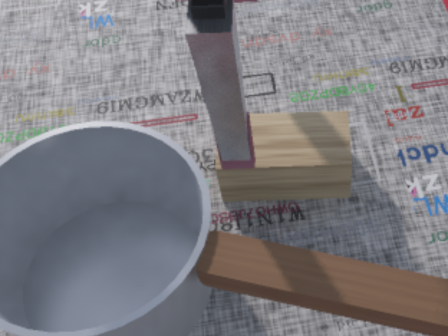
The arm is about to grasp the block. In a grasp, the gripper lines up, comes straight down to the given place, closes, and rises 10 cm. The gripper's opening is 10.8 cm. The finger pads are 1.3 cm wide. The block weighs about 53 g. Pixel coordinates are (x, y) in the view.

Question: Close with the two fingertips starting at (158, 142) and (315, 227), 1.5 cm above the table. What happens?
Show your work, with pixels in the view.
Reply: Way in: clear.
The fingers overlap it by 1.7 cm from their tips.
They meet a corner or a slope.
That's too steep for friction to hold.
Answer: It slips out as the fingers close.
